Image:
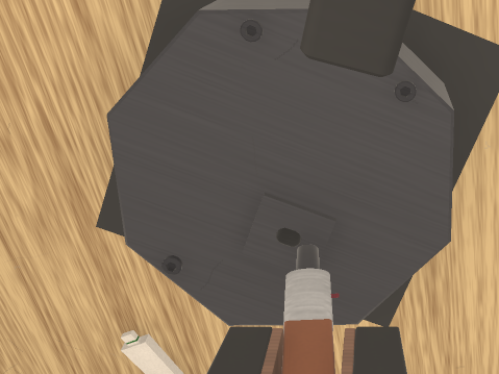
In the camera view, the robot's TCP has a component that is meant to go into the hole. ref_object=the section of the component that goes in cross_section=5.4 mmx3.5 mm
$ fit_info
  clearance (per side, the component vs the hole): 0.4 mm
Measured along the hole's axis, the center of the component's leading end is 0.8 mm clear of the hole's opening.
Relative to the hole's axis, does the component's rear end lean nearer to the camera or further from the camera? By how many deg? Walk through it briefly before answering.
Tip at (307, 250)
30 mm back along its center line: (308, 320)
If it were straight, that would be at (293, 316)
The difference has a component of 1.5 px further from the camera
At about 4.14 px/mm, that's 1.5 / 4.14 = 0.4 mm
Its rear end leans asin(0.4 / 30) = 1° that way, so its tip points nearer to the camera
So: Further, 1 degree

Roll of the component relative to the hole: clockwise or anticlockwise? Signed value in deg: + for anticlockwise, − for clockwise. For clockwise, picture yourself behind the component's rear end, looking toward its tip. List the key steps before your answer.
Across its tip, its midline runs from (296, 250) to (318, 250)
Matched to the hole, that would run from (297, 247) to (317, 253)
So it's rolled about 21° anticlockwise
So: +21

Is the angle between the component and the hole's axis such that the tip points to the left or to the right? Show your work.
Tip at (307, 250)
30 mm back along its center line: (308, 320)
If it were straight, that would be at (293, 316)
The difference has a component of 15.3 px to the right
At about 4.79 px/mm, that's 15.3 / 4.79 = 3.2 mm
Its rear end leans asin(3.2 / 30) = 6° that way, so its tip points to the left
So: Left

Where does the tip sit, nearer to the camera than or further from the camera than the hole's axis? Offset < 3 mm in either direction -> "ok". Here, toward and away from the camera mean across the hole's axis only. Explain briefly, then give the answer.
Tip at (307, 250), hole at (288, 237)
Gap along the axis ≈ 0.8 mm
Pushed straight in, it lands at (308, 249)
Its miss has a component of 6.9 px further from the camera
Scale that way ≈ 3.61 px/mm
Offset = 6.9 / 3.61 = 1.9 mm
So: ok

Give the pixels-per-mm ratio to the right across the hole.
4.0

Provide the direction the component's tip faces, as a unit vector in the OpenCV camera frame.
[-0.10, -0.37, 0.92]

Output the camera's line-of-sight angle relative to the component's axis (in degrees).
29 degrees
